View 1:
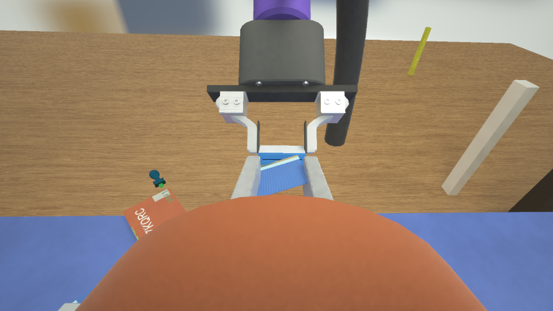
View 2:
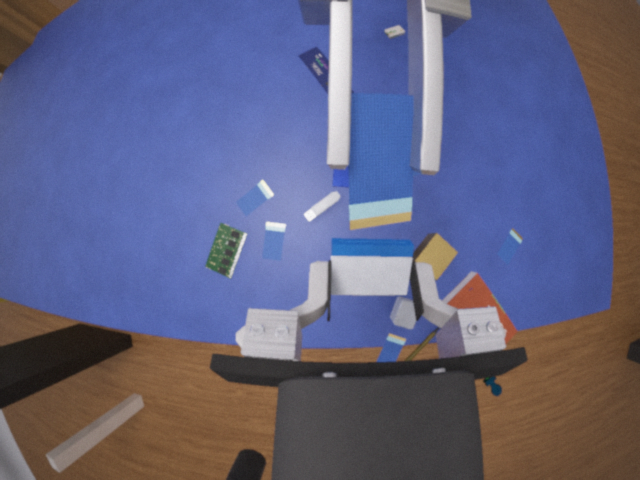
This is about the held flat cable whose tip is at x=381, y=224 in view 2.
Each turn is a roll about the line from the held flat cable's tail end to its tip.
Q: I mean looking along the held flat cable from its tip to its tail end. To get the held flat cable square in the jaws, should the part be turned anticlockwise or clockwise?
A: anticlockwise

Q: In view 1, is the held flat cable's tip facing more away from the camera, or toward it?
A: away

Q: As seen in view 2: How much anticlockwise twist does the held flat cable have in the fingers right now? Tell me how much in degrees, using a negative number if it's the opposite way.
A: +17
